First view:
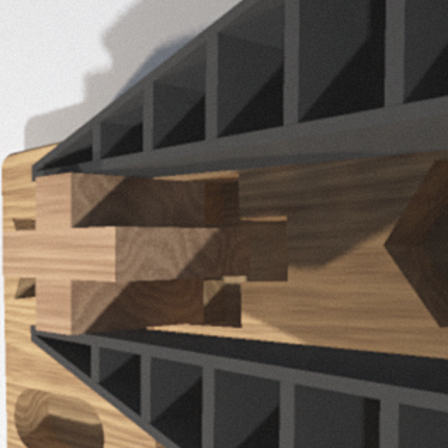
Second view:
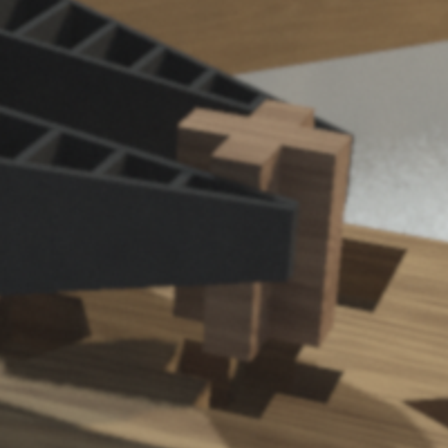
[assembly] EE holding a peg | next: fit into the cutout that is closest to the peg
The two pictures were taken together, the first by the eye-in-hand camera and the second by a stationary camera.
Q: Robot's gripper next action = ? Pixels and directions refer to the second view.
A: It's lined up and straight, so push it straight in.
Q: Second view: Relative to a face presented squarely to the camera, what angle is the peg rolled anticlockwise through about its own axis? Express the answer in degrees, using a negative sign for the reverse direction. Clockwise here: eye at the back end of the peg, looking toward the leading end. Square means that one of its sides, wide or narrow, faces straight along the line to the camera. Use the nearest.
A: -18
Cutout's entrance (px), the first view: (212, 251)
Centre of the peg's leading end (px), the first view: (184, 252)
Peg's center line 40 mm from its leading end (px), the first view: (61, 253)
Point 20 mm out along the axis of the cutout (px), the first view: (158, 251)
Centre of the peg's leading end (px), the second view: (252, 321)
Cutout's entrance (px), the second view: (253, 370)
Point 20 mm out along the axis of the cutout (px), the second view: (258, 287)
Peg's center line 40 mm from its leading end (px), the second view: (263, 141)
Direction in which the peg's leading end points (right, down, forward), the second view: [-0.04, 0.82, 0.57]
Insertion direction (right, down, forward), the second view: [-0.04, 0.82, 0.57]
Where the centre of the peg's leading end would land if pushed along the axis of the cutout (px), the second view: (249, 368)
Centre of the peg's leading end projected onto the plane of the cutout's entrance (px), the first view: (215, 252)
